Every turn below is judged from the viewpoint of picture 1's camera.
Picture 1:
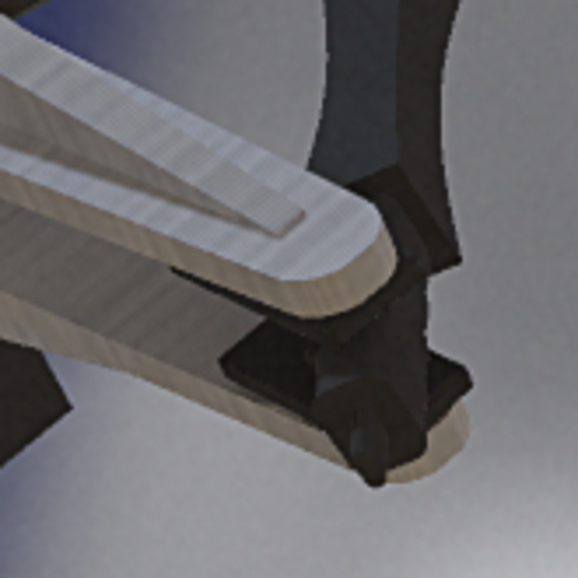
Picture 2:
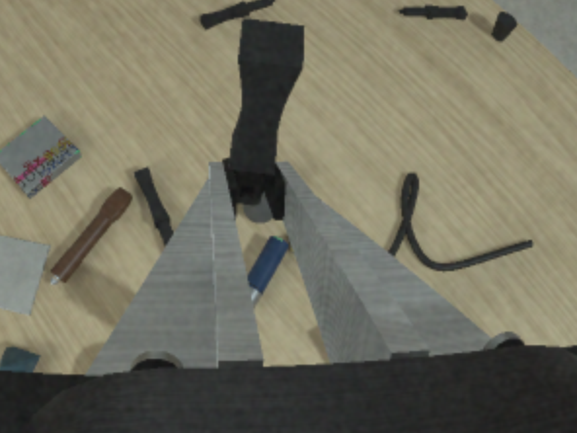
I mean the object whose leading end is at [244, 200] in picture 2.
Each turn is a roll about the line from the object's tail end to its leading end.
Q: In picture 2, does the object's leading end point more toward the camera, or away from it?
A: Away
